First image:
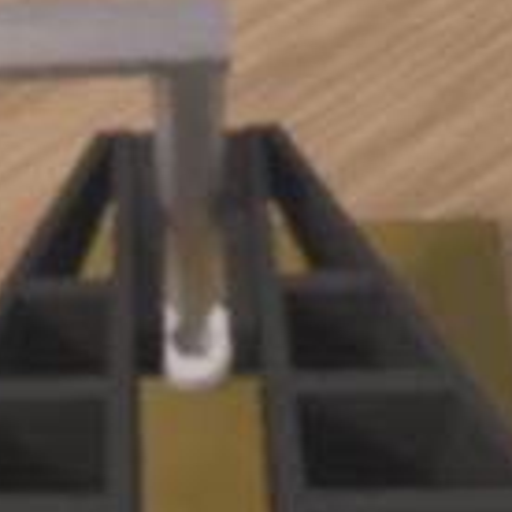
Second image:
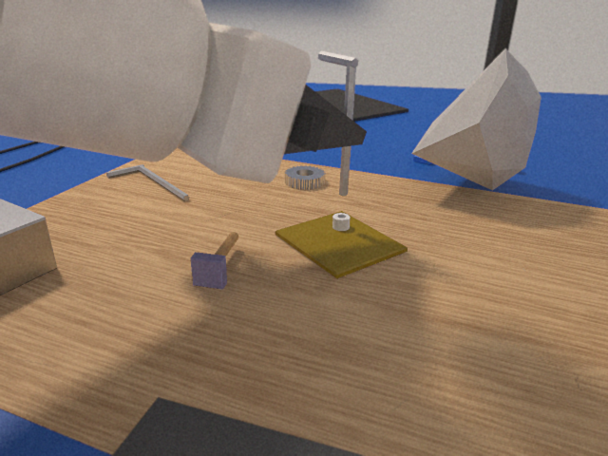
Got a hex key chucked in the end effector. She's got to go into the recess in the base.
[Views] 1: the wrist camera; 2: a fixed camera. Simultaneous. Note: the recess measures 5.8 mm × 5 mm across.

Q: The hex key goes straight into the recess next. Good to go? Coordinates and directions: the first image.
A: Yes. It's lined up and straight, so slide it straight in.
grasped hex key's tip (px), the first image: [192, 307]
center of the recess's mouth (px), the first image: [192, 336]
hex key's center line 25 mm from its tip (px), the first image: [191, 244]
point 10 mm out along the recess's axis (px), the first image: [191, 317]
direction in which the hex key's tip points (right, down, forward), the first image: [0.09, 0.42, 0.90]
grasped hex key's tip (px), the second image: [343, 194]
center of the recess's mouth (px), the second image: [341, 216]
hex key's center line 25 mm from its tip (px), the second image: [346, 152]
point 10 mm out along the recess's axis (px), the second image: [342, 200]
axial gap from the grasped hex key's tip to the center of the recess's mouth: 13.6 mm
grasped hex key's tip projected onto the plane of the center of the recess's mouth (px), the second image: [342, 216]
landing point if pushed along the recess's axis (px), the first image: [193, 334]
